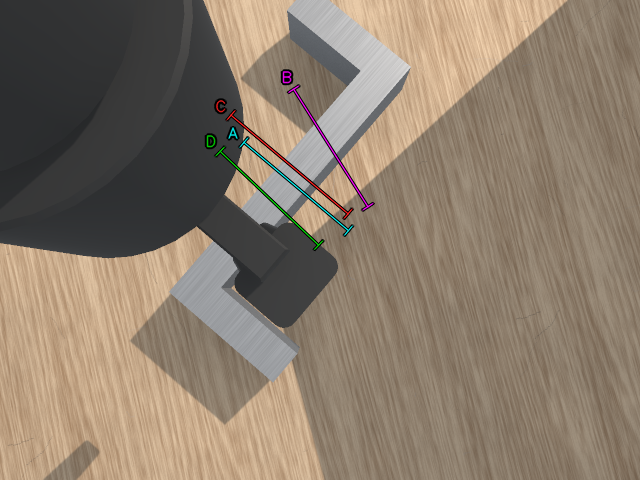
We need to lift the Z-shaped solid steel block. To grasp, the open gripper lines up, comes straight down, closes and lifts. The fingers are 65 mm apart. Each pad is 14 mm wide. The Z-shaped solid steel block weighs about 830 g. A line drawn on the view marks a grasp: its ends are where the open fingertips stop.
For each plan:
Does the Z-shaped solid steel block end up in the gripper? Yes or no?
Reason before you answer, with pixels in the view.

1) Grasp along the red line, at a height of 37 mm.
Open fingertips: (231, 115) and (348, 213)
Way in: clear.
Between the pads: nothing. They close 7 mm short of it.
Answer: No
